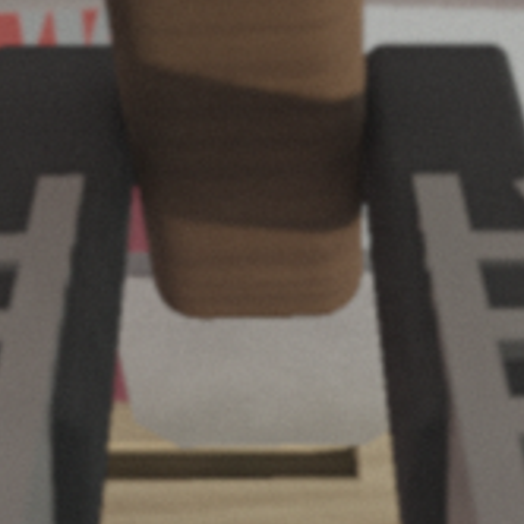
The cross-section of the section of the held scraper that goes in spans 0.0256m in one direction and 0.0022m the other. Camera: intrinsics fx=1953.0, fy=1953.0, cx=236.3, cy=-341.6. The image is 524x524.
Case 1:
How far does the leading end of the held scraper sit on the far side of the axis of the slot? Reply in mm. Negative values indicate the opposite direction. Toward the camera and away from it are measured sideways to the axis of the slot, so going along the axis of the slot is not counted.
-0.3
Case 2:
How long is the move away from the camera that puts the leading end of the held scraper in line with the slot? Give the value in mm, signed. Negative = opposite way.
0.3
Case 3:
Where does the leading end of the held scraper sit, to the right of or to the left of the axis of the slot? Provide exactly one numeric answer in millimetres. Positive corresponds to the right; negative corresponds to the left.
5.0
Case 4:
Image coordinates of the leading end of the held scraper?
[273, 440]
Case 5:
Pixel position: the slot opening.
[223, 461]
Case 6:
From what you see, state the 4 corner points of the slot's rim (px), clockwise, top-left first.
[90, 446], [355, 445], [356, 477], [89, 478]
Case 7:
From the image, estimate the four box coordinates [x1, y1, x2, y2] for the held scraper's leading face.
[180, 432, 367, 447]
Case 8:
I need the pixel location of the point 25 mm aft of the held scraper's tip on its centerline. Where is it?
[264, 333]
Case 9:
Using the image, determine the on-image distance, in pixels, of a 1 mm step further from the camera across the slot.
10.2
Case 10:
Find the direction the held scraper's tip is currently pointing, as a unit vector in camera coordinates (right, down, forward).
[0.05, 0.67, 0.74]
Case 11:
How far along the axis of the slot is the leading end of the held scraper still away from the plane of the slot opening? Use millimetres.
6.4 mm
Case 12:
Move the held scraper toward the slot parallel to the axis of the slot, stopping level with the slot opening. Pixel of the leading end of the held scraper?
[273, 464]
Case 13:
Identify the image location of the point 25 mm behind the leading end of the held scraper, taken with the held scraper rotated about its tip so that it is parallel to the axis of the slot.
[275, 332]
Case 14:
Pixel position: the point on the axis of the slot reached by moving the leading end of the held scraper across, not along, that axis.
[222, 437]
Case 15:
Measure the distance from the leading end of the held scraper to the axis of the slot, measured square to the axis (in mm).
5.0 mm
